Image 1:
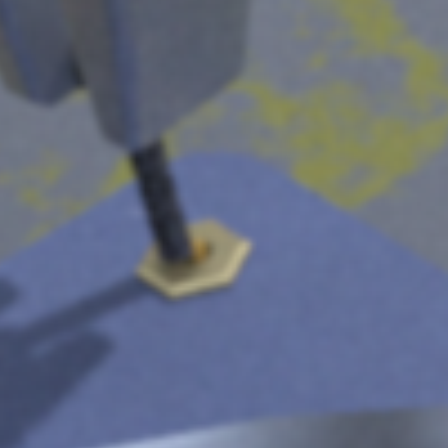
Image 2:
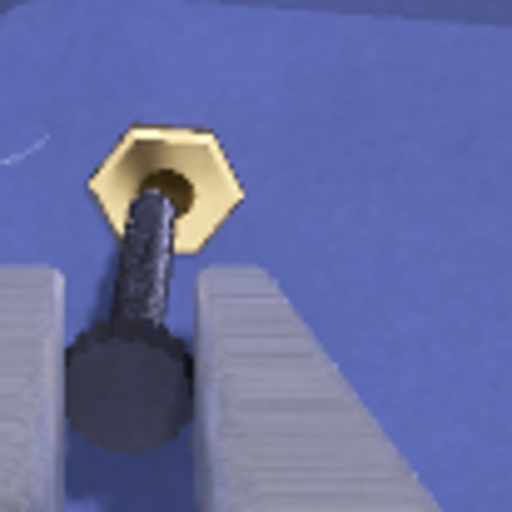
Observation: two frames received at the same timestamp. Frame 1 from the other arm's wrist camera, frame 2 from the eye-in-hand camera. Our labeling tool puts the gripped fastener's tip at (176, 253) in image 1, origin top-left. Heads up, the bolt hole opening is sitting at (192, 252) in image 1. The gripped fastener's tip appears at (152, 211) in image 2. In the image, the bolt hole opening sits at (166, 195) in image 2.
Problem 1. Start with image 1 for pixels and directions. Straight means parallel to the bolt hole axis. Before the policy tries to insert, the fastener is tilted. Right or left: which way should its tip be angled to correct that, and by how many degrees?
Left, 3 degrees
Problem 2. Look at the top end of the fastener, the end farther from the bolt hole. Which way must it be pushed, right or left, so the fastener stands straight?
Right
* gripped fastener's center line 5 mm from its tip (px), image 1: (160, 201)
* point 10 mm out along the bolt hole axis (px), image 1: (170, 149)
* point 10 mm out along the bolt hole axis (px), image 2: (168, 282)
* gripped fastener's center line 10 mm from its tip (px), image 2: (139, 301)
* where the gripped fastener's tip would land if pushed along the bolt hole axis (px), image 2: (152, 209)
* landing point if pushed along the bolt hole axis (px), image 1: (176, 255)
